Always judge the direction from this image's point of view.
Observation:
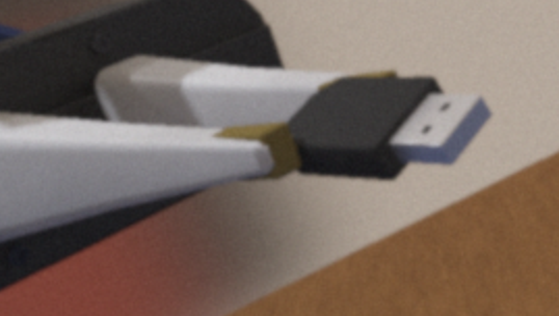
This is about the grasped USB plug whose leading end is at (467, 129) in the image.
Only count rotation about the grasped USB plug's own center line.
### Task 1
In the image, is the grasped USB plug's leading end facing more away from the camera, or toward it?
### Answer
toward
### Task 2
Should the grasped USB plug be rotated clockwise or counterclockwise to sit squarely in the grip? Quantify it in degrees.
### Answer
clockwise, 19.7 deg
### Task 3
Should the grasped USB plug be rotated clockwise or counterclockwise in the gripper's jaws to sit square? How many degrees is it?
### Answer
clockwise, 19.7 deg
